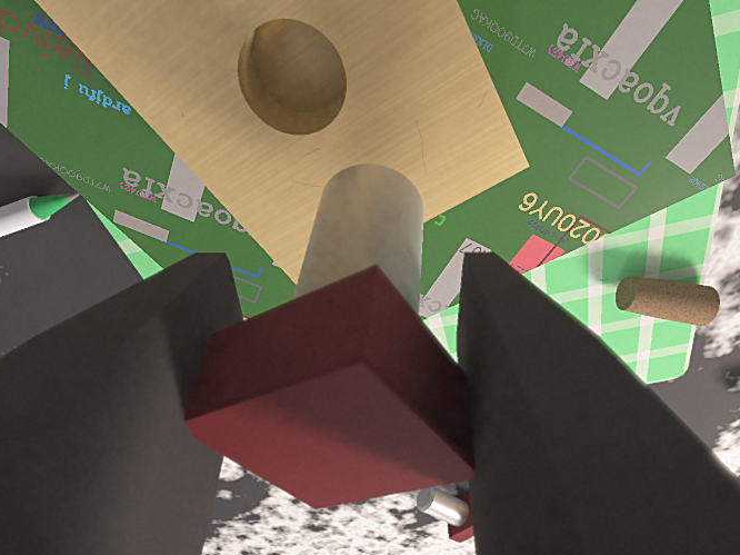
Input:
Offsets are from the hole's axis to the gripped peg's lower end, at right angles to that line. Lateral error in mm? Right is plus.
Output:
19 mm
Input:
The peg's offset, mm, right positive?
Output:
19 mm
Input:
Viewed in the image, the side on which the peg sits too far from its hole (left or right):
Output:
Right
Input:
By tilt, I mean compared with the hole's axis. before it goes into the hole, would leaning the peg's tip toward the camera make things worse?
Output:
yes
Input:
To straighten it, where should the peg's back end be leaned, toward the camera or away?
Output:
It should be leaned toward the camera.
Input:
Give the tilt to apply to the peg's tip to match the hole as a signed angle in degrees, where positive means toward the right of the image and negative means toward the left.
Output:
-2°
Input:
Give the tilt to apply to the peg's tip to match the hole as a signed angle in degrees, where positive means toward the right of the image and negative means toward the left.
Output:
-2°
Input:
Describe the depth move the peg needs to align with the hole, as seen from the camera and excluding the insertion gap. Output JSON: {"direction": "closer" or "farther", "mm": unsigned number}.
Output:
{"direction": "closer", "mm": 14}
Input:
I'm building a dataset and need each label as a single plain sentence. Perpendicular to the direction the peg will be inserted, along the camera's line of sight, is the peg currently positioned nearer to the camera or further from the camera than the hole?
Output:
It is positioned further from the camera.
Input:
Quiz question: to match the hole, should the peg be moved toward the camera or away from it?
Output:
Toward it
